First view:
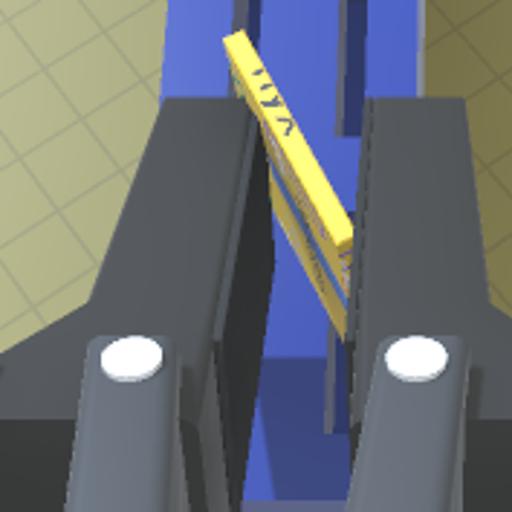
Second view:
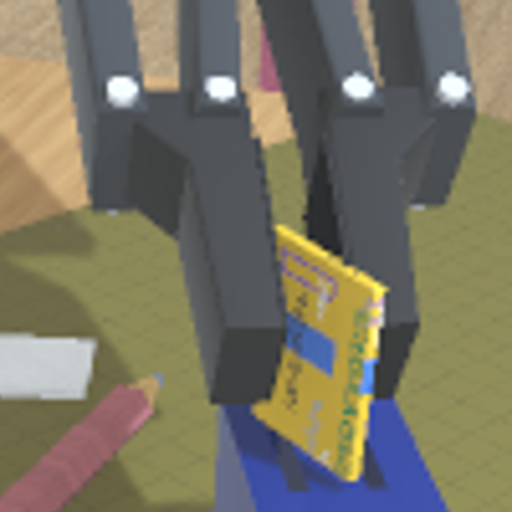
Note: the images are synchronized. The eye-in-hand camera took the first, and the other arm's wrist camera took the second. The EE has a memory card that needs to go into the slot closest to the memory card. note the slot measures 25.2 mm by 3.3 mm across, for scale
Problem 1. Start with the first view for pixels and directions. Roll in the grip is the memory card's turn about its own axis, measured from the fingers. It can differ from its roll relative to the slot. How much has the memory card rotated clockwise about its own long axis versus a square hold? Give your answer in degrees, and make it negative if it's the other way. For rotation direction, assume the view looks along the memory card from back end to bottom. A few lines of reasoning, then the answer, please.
Across its bottom, its midline runs from (312, 284) to (330, 276)
Square in the fingers, that would run from (311, 280) to (331, 280)
So it's rolled about 28° counterclockwise
Answer: -28
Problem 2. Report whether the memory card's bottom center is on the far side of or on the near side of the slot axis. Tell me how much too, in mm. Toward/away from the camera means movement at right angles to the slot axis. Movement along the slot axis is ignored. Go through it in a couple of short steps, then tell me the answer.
The first view: bottom at (321, 280), slot at (343, 319)
The second view: bottom at (304, 446), slot at (284, 450)
Let g be the gap along the axis, d the offset away from the first view's camera, and s the offset to the right in the first view
s ≈ -1.6 mm
In the first view it looks 4.4 mm out along the axis: 0.37 g + 0.93 d + 0.01 s = 4.4
In the second view it looks 0.9 mm out along the axis: 0.88 g - 0.44 d - 0.19 s = 0.9
Solving: g = 2.5 mm, d = 3.7 mm
Answer: 3.7 mm to the far side
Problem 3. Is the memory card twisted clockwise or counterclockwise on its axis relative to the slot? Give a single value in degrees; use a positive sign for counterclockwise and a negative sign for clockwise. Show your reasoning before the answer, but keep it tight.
Across its bottom, its midline runs from (312, 284) to (330, 276)
Matched to the slot, that would run from (311, 280) to (331, 280)
So it's rolled about 28° counterclockwise
Answer: 28
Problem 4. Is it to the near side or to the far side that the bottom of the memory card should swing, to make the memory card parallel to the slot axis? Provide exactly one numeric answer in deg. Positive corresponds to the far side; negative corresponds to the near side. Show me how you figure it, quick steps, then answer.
If it were straight, the memory card would be seen about 23° from end-on
It's seen about 25° from end-on
Its back end leans 25 - 23 = 2° to the far side, so its bottom points to the near side
Answer: 2
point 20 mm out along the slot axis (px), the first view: (331, 243)
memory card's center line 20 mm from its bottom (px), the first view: (302, 194)
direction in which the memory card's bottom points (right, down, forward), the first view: [0.02, 0.47, 0.88]
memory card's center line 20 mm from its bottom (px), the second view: (317, 330)
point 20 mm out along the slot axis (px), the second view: (293, 334)
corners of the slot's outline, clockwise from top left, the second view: (261, 413), (280, 412), (310, 490), (289, 491)
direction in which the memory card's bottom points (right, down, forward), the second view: [-0.07, 0.81, 0.58]
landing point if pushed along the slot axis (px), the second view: (302, 460)
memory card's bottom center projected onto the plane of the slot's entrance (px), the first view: (323, 289)
